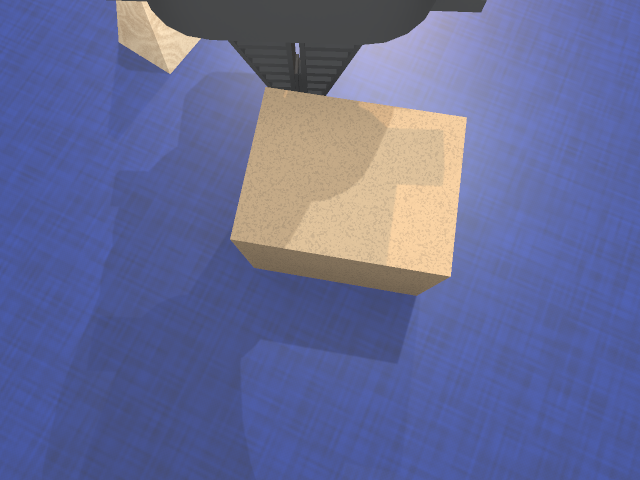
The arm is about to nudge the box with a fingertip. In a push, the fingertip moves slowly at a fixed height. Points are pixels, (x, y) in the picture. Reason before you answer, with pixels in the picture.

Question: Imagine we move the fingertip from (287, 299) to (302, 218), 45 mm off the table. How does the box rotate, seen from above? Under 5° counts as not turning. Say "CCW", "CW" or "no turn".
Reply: Center of mass: (348, 201)
Looking along the push, its line passes 16 mm left of the center of mass.
Pushing on the left turns it clockwise.
Answer: CW
